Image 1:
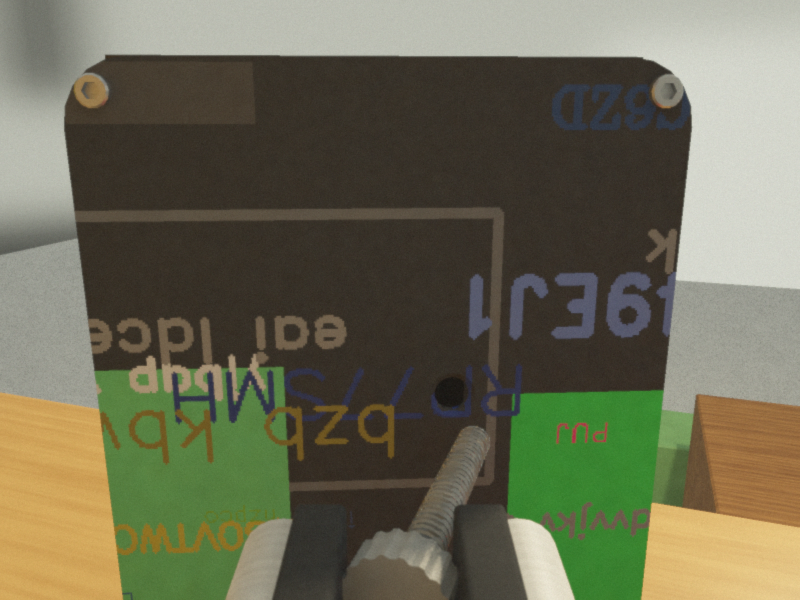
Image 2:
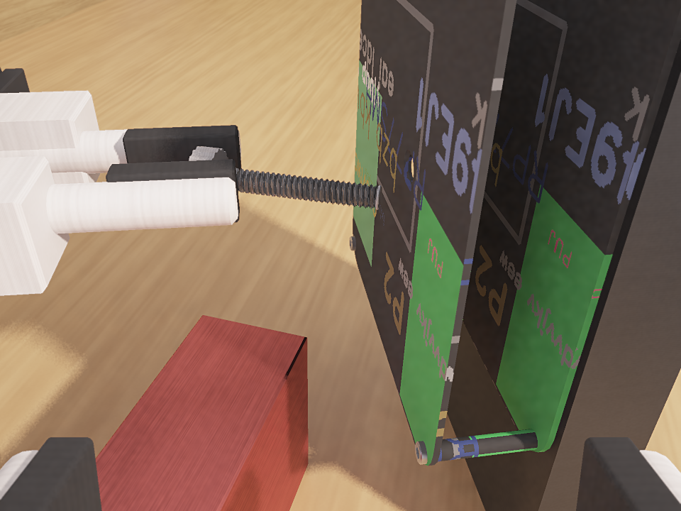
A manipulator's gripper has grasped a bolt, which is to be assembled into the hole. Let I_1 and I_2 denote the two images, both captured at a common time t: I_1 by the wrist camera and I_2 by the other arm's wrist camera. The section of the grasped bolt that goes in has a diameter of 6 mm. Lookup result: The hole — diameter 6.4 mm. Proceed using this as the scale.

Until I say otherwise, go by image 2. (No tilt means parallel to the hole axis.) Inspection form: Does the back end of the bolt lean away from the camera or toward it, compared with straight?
The back end leans 18.8° away from the camera.

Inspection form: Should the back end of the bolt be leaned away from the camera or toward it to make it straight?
The back end should be leaned 18.8° toward the camera.

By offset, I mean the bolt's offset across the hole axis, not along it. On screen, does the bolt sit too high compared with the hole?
No

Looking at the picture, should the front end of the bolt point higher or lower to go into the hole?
higher
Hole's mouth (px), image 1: [452, 394]
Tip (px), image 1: [474, 440]
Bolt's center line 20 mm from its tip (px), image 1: [447, 497]
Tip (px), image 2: [380, 197]
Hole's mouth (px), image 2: [408, 168]
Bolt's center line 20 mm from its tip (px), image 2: [297, 187]
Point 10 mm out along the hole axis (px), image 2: [366, 170]
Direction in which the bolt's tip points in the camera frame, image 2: [0.98, 0.13, -0.16]
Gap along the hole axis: 7.2 mm
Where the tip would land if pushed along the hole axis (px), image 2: [409, 195]
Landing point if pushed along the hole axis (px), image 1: [468, 422]

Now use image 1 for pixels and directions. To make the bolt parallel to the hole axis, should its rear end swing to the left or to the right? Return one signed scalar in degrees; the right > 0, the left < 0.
+20.0
